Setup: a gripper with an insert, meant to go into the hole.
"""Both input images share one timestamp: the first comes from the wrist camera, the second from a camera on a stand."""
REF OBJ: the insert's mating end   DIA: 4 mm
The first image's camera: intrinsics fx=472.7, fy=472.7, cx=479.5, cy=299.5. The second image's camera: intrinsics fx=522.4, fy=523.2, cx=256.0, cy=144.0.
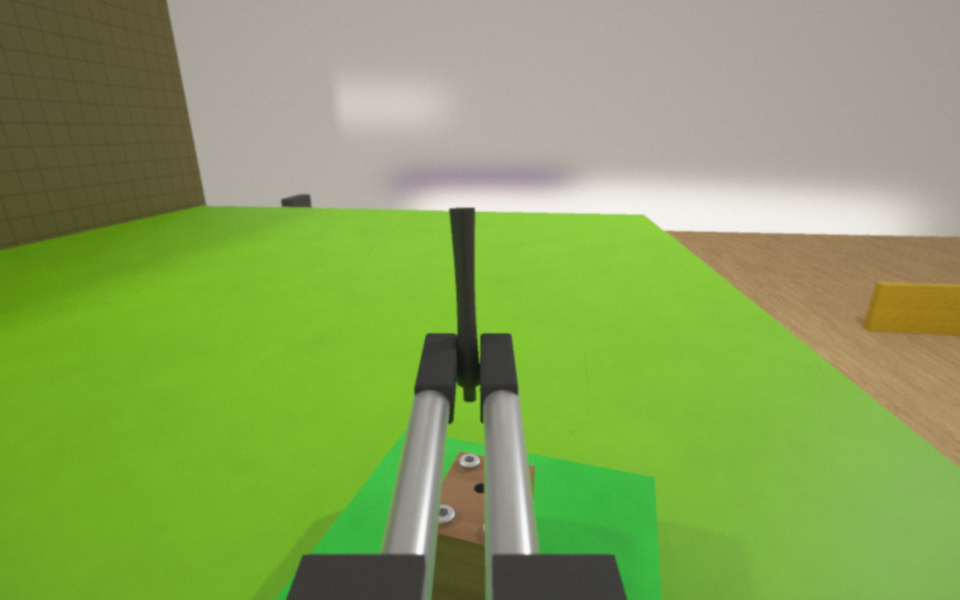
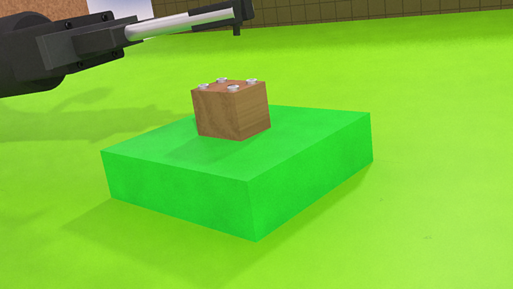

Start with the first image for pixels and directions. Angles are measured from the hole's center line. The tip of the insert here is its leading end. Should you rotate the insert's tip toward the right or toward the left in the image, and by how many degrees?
Toward the left, 2°
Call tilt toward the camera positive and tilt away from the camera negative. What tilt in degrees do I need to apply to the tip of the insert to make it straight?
-6°
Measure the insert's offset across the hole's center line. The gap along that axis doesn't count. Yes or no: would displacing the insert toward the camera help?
Yes
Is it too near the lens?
No
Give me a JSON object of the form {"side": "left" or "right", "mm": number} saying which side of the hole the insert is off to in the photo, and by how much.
{"side": "left", "mm": 3.3}
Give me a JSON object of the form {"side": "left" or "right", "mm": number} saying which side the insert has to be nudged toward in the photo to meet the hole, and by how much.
{"side": "right", "mm": 3.3}
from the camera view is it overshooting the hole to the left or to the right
to the left
